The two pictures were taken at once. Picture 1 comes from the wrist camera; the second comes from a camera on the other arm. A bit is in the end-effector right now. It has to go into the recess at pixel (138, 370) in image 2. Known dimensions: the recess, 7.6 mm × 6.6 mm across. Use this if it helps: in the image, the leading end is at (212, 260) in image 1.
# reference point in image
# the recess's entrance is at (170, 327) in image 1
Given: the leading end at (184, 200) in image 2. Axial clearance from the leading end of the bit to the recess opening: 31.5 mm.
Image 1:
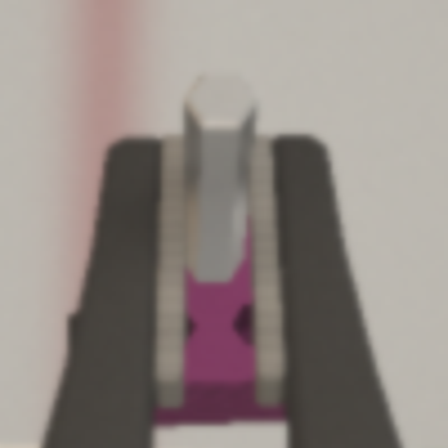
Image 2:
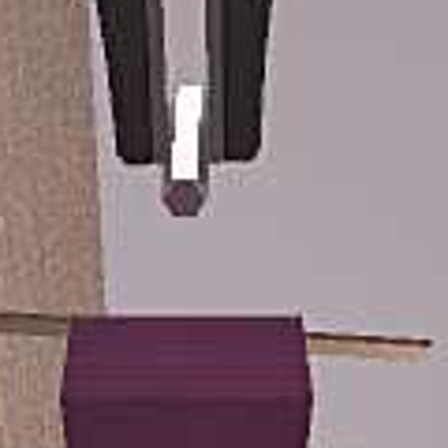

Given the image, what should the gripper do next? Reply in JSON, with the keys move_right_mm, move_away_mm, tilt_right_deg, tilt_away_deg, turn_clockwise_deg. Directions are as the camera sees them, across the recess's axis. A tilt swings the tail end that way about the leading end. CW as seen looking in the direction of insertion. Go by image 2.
{"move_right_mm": -5.6, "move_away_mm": 7.2, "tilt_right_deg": -2, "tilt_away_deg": 1, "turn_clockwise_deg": -2}
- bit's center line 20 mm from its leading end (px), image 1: (217, 167)
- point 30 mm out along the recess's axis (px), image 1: (161, 218)
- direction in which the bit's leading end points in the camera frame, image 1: [-0.03, 0.54, 0.84]
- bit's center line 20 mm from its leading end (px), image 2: (188, 137)
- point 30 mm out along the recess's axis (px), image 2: (145, 247)
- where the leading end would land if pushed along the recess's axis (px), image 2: (183, 326)
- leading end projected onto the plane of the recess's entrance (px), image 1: (213, 370)
